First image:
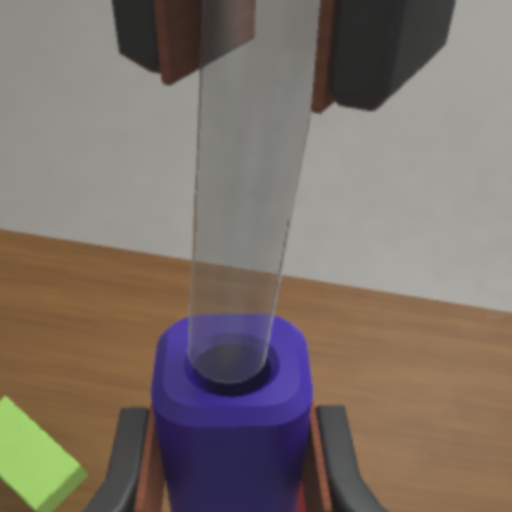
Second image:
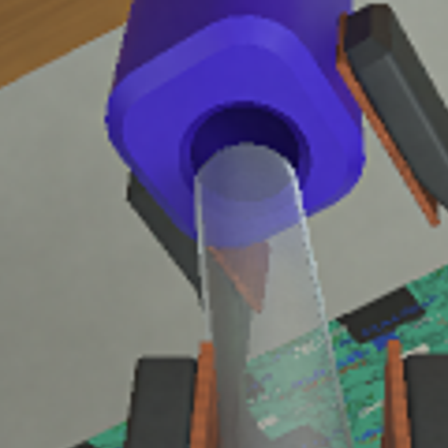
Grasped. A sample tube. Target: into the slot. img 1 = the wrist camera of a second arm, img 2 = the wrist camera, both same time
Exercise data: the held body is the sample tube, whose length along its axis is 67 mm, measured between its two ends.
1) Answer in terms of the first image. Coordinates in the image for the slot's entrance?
[231, 363]

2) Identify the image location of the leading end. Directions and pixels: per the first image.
[226, 357]

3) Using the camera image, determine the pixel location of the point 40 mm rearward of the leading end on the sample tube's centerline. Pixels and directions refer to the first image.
[259, 65]

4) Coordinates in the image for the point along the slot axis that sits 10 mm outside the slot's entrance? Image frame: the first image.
[230, 312]

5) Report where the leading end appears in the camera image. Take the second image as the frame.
[245, 186]

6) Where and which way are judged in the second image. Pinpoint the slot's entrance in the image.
[244, 161]

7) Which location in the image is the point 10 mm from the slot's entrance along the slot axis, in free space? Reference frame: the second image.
[241, 209]

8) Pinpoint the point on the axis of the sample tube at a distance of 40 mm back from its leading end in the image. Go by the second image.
[279, 418]

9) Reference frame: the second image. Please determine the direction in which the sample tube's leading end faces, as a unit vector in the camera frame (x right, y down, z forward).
[-0.11, -0.67, 0.74]

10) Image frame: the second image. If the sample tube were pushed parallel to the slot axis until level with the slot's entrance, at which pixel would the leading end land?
[246, 174]

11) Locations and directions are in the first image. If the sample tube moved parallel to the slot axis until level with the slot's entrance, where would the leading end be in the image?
[226, 370]

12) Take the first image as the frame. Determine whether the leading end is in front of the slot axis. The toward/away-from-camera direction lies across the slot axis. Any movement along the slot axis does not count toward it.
yes

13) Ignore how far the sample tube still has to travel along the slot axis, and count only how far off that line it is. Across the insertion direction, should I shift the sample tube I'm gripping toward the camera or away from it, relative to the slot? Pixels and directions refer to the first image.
I should shift it away from the camera.

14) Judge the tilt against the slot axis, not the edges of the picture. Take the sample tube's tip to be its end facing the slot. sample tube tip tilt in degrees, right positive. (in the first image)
-6.0

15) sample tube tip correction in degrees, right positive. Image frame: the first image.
6.0

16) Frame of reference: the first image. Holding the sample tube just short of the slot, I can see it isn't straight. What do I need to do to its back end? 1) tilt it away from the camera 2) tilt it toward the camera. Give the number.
1

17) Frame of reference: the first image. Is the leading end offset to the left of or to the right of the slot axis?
left

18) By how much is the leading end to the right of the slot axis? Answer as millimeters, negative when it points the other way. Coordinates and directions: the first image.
-1
